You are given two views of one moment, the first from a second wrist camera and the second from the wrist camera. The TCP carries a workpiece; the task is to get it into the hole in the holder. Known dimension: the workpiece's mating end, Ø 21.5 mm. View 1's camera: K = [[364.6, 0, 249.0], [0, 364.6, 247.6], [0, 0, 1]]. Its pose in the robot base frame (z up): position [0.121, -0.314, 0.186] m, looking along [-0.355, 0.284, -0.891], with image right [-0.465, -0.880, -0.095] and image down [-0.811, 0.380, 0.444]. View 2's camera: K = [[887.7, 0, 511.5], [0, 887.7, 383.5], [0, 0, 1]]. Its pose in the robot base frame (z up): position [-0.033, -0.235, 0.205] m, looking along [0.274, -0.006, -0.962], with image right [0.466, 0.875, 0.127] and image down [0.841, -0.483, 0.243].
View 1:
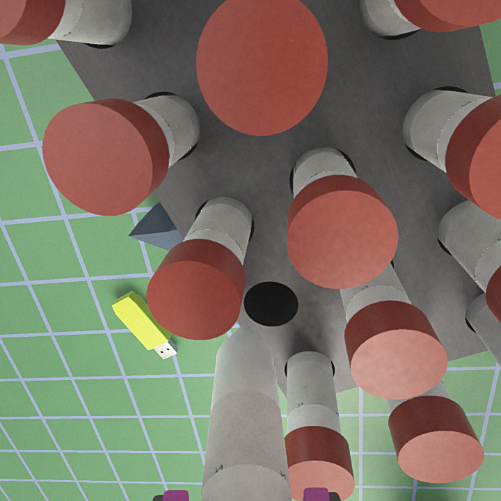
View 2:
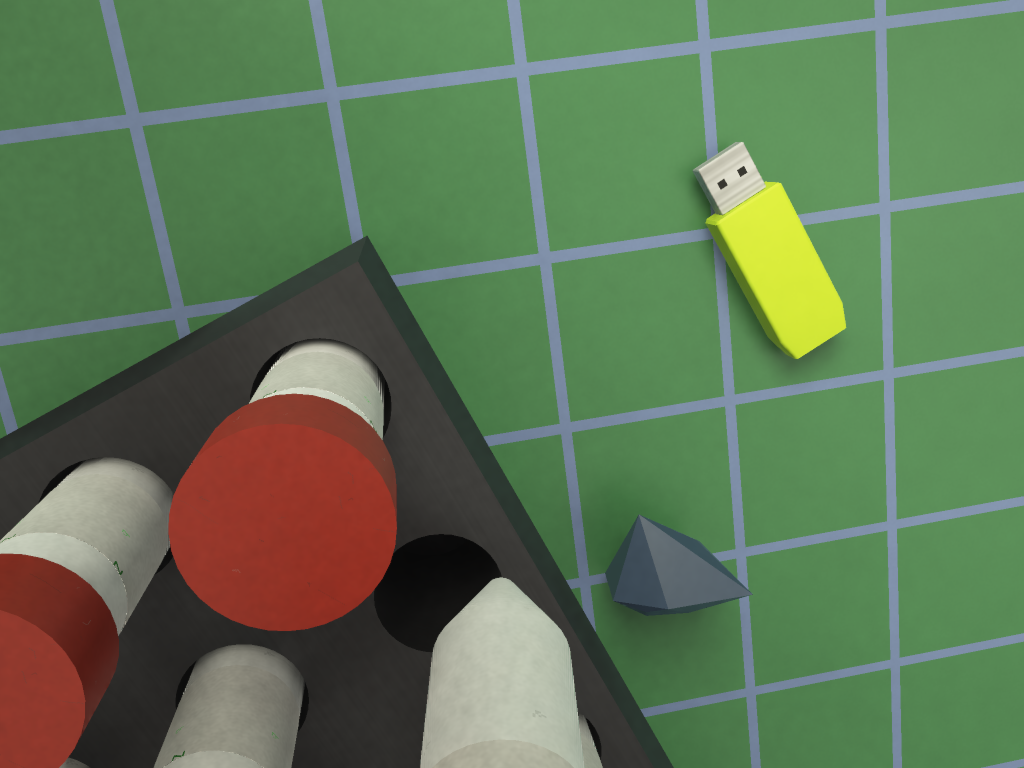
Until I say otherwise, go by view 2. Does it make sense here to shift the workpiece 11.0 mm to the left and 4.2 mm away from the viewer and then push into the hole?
Not yet. Tilt the workpiece's tail end 7 degrees to the right and 5 degrees toward the viewer, pivoting on its tip. Then make that move, and slide it straight in.
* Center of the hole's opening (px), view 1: (270, 304)
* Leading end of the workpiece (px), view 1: (244, 329)
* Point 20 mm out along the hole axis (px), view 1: (268, 334)
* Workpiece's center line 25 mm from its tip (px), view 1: (245, 368)
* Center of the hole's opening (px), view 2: (439, 594)
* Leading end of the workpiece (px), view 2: (500, 590)
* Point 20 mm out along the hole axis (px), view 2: (445, 651)
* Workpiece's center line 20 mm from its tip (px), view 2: (501, 664)
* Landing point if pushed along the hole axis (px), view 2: (494, 562)
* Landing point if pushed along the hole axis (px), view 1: (247, 314)
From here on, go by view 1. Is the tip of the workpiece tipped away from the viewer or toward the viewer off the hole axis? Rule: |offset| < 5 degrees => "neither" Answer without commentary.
Away
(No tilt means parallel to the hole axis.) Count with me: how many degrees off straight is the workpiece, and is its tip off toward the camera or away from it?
7 degrees, away from the camera.
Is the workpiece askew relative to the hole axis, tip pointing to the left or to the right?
Left
